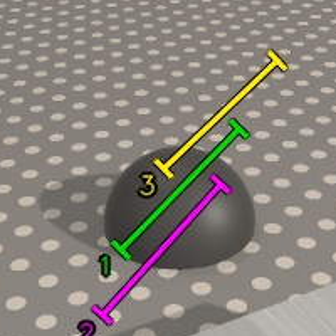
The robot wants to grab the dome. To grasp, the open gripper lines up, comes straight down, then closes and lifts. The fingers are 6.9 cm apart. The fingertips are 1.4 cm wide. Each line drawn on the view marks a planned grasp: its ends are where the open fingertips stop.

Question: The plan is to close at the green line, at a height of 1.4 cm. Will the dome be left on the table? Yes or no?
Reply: Yes
